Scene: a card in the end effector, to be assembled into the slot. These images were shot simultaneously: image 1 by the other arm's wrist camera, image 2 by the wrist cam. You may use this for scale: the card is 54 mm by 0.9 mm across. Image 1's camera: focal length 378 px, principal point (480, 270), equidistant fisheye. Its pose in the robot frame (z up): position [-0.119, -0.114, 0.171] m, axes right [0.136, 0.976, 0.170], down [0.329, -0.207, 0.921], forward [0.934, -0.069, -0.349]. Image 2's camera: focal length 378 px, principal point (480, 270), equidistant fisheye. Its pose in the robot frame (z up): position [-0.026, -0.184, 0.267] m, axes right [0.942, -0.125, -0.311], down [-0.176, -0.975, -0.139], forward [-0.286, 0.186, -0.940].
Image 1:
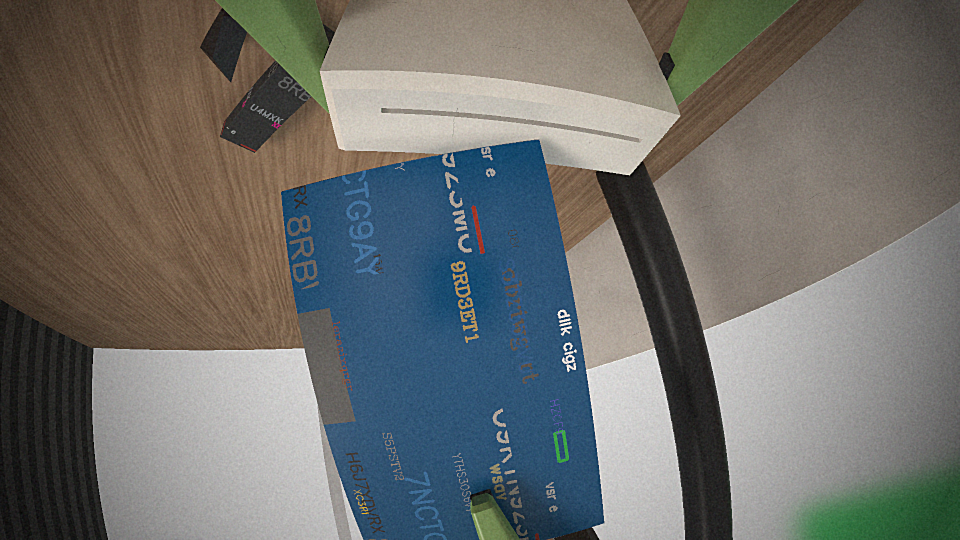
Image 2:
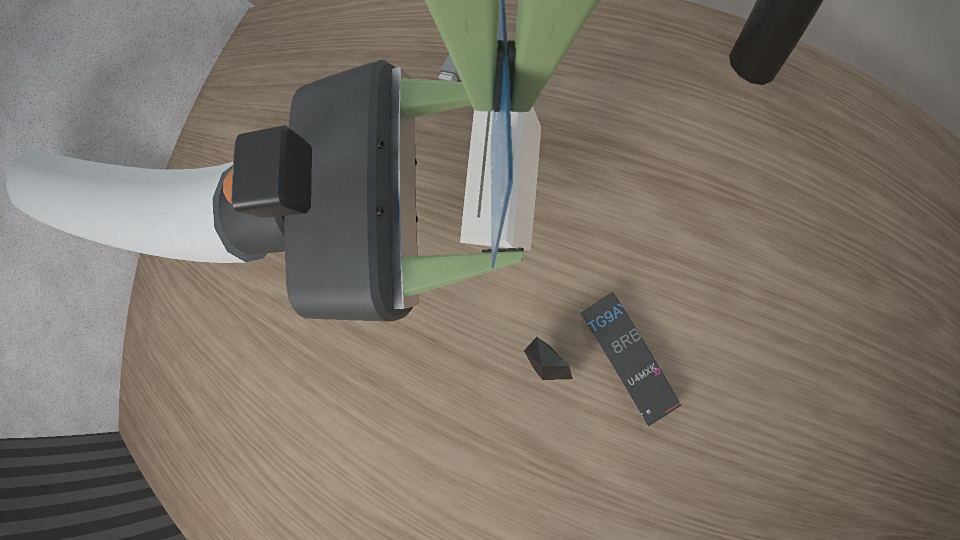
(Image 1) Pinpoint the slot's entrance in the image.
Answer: (521, 121)
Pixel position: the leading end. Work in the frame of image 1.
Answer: (406, 161)
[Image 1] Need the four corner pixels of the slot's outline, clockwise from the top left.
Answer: (385, 108), (639, 138), (636, 142), (386, 113)
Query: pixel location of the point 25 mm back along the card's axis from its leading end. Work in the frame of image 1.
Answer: (428, 287)
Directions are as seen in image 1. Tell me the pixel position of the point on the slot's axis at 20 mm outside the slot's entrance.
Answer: (528, 209)
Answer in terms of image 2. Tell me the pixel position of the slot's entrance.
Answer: (484, 157)
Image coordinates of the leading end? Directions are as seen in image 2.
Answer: (492, 204)
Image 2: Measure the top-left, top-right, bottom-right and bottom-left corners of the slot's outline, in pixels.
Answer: (488, 102), (491, 102), (480, 215), (477, 215)
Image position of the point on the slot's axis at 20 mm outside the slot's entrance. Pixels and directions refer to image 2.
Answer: (470, 144)
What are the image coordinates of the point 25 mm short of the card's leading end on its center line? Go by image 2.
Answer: (494, 180)
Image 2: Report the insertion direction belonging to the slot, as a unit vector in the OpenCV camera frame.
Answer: [0.29, -0.02, 0.96]
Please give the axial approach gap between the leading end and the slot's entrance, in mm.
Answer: 6.7
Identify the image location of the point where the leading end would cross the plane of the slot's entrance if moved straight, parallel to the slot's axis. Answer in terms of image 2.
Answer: (496, 206)
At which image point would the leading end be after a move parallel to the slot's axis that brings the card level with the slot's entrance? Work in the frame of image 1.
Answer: (409, 135)
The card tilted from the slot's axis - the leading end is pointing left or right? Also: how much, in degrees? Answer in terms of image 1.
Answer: 11° left
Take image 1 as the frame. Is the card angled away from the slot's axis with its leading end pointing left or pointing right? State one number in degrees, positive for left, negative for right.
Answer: 11
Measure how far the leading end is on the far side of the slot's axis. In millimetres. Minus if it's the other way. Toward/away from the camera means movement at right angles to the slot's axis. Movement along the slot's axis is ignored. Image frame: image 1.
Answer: 5.1
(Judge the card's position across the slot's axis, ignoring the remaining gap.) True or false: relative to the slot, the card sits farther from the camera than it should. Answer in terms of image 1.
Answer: True
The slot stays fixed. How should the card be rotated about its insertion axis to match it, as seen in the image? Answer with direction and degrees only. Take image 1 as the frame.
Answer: clockwise 7 degrees
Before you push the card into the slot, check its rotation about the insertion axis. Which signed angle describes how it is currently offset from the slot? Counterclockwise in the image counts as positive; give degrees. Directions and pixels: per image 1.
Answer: +7°
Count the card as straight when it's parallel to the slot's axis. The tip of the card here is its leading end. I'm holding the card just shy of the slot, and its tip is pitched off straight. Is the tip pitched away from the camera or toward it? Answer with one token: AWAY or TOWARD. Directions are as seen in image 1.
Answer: TOWARD
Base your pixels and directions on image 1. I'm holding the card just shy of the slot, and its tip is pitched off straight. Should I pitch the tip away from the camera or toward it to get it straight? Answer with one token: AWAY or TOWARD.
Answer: AWAY
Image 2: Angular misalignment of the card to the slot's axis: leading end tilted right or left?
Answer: Left
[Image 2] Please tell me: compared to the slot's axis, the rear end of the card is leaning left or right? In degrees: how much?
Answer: 17° right
